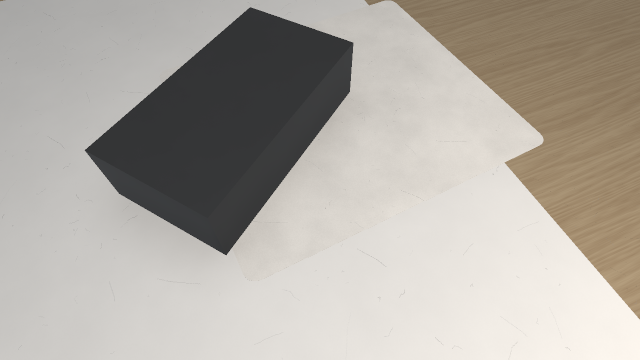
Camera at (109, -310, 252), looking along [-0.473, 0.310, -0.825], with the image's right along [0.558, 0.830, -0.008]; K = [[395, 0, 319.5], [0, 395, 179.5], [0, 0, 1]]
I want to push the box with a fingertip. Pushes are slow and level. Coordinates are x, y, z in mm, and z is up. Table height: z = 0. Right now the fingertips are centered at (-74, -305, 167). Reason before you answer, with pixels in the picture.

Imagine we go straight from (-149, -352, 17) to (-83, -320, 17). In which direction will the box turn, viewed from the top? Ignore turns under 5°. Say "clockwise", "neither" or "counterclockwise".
Center of mass: (239, 116)
Path: (89, 148) to (160, 187)
Looking along the push, its line passes 78 mm right of the center of mass.
Pushing on the right turns it counterclockwise.
Answer: counterclockwise
